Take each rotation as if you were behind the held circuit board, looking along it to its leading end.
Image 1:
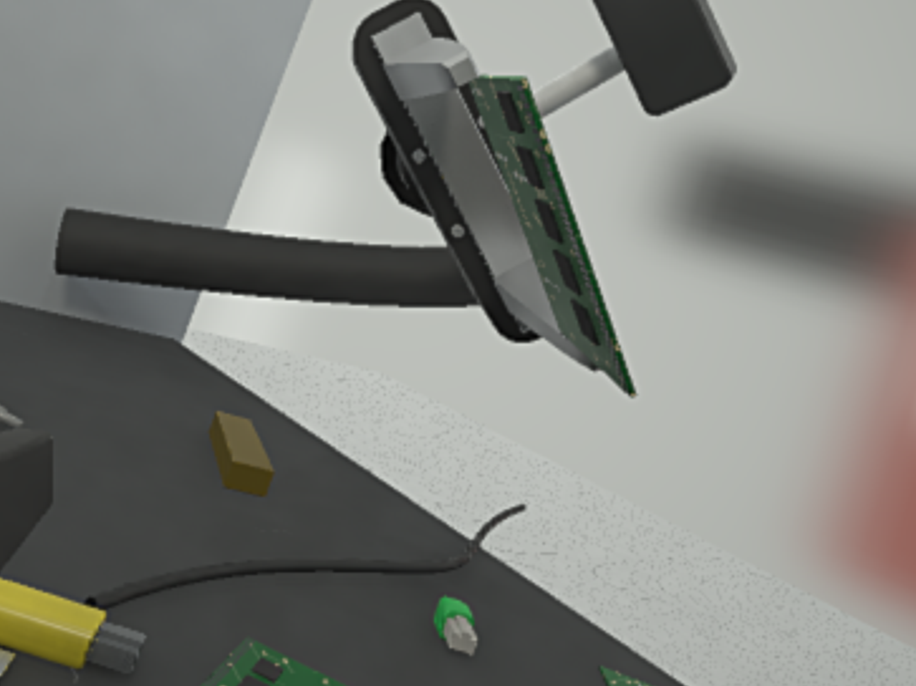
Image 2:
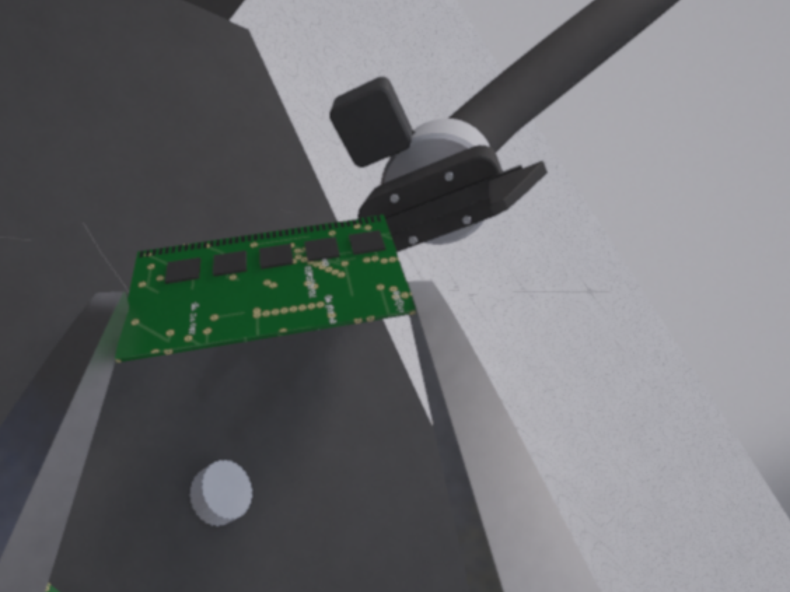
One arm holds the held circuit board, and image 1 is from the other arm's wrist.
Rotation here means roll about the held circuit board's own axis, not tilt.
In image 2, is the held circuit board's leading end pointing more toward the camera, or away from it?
away

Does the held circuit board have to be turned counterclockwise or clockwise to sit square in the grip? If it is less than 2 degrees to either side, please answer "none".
clockwise

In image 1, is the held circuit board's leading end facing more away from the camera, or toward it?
toward

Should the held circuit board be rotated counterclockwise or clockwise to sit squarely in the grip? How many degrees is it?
clockwise, 5 degrees
